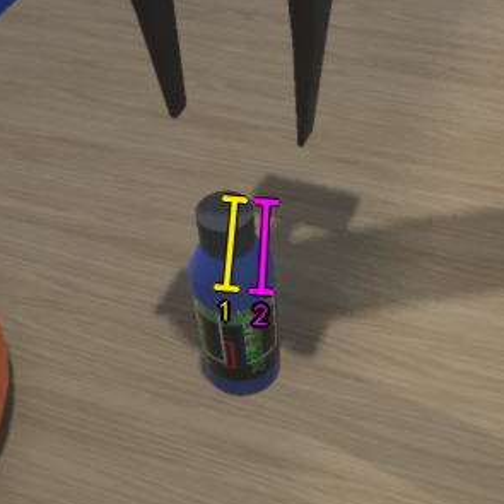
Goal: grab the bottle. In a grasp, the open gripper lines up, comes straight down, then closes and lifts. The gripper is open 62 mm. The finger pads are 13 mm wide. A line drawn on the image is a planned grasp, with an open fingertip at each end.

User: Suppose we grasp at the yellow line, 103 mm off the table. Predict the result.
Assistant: It's held firmly, and lifts cleanly.
